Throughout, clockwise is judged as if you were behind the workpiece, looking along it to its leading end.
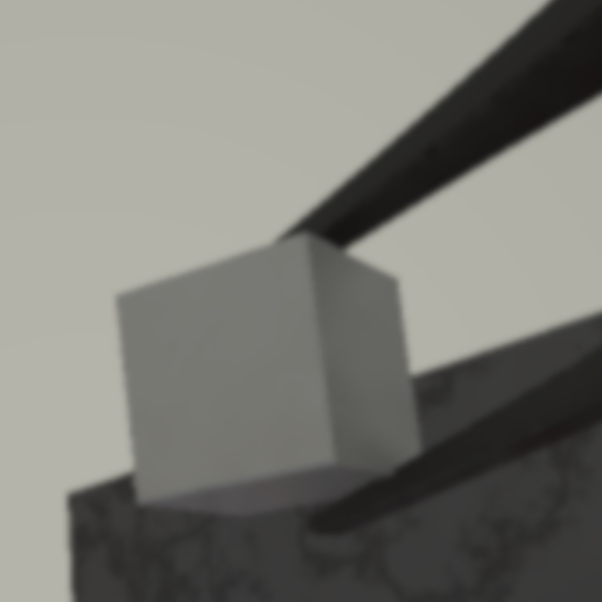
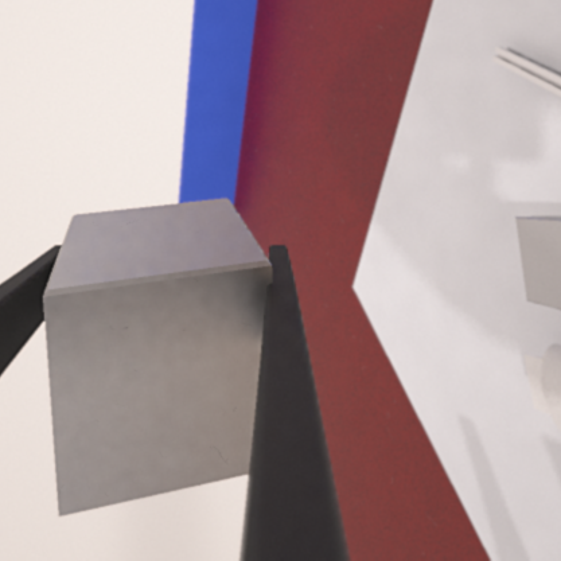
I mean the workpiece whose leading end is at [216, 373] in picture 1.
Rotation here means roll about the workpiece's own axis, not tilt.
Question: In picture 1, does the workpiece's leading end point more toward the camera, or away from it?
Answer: toward

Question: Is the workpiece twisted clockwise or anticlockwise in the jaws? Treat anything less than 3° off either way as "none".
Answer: anticlockwise

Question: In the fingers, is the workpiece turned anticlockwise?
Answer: yes
